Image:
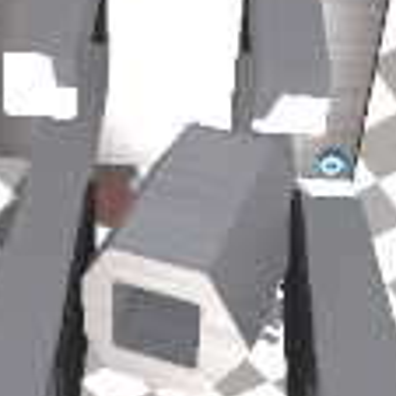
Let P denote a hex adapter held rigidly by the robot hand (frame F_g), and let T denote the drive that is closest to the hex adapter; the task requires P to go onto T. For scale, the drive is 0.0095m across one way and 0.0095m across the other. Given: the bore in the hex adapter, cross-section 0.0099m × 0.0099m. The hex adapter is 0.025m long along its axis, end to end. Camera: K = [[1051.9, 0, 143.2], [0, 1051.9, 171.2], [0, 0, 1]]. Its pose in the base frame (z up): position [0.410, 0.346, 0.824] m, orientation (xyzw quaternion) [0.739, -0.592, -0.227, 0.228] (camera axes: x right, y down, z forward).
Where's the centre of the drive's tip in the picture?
(291, 102)
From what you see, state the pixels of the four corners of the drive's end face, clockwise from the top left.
(259, 69), (333, 74), (322, 134), (251, 130)
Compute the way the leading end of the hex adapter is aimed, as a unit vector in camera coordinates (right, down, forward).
[0.37, -0.56, 0.75]
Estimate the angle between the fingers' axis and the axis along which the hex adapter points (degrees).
18°
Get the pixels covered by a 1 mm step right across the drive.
7.7
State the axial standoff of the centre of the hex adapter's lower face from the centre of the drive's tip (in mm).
14 mm
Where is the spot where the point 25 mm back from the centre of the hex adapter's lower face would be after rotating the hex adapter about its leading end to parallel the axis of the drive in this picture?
(227, 338)
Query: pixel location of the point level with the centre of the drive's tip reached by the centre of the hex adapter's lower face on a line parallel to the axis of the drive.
(228, 125)
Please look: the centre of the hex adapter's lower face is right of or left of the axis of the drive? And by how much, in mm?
left, 8 mm
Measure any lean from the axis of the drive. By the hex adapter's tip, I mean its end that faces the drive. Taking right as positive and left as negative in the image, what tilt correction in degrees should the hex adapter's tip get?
-18°
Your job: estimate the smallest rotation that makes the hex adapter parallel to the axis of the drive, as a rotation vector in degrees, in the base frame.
[18, 3, 0]
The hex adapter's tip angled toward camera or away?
away
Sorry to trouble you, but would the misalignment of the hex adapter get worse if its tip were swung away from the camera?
Yes
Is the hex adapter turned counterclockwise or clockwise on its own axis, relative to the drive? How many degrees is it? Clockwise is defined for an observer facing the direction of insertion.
counterclockwise, 2°
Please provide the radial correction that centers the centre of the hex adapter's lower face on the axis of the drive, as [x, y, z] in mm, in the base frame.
[5.5, -7.1, 0.0]
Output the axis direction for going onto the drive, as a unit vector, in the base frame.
[0.00, 0.00, -1.00]
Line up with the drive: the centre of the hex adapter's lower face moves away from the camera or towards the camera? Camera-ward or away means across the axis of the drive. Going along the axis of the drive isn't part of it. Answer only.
towards
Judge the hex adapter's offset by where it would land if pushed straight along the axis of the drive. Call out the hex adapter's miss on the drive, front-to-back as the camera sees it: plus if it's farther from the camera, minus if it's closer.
+3 mm
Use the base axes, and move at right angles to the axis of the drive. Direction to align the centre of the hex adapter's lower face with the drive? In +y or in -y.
-y
